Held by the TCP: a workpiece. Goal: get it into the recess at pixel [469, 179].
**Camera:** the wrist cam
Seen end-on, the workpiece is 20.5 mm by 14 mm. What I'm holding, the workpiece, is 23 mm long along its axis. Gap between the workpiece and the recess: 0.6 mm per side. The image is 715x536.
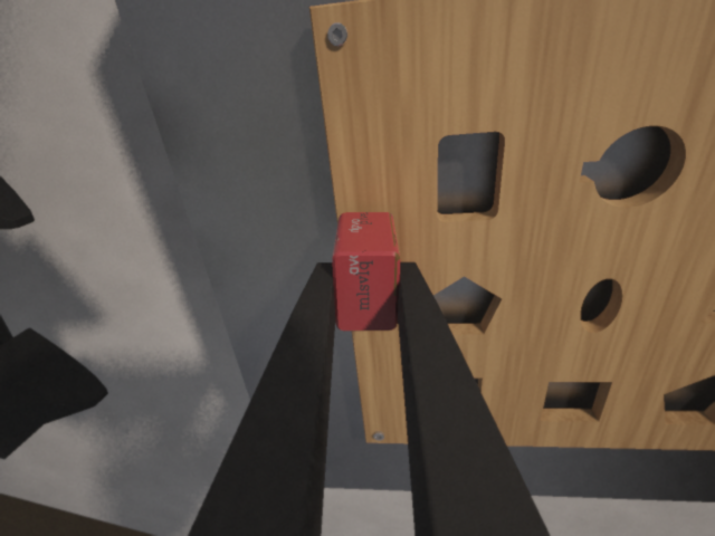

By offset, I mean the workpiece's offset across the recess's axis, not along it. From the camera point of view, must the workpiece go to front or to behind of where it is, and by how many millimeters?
To front, 13.7 mm
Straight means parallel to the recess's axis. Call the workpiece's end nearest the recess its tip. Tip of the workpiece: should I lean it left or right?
Right.
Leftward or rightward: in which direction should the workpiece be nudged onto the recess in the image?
Rightward
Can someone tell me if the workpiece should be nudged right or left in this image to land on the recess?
It should be nudged right.
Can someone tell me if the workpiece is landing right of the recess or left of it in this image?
It's landing left of it.
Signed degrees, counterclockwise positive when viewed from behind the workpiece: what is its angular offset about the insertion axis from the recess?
-4
